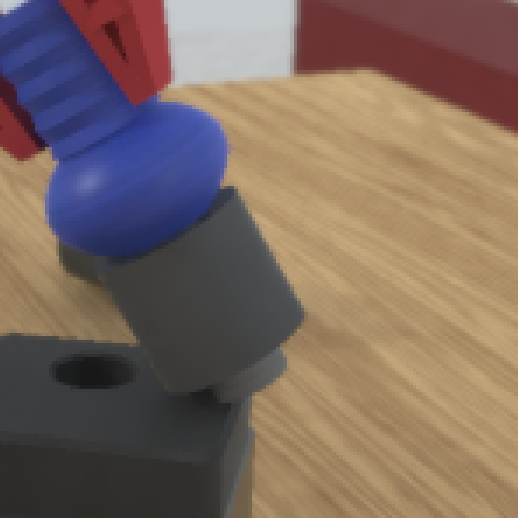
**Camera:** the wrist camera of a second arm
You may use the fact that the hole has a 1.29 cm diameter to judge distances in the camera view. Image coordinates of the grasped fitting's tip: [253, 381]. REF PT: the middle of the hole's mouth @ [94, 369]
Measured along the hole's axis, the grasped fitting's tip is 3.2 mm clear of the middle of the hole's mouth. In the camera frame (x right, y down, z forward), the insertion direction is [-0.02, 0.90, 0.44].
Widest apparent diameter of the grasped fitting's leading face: 77 px
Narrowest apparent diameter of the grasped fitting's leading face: 22 px
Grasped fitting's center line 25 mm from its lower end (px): [171, 240]
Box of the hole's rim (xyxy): [53, 353, 135, 386]
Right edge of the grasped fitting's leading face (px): [287, 363]
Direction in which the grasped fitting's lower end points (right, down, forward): [0.50, 0.82, 0.28]
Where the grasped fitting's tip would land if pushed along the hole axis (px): [252, 400]

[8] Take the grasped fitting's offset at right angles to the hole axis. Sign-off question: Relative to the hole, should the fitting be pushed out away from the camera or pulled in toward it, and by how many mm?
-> Out away from the camera, 9.7 mm

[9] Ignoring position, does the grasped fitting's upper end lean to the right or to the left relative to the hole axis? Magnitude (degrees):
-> Left, 31°

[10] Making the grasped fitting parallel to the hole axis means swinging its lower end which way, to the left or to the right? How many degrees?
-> Left, 31°

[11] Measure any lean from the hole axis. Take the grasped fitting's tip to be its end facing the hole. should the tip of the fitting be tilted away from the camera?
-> yes
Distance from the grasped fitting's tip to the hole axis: 26.4 mm
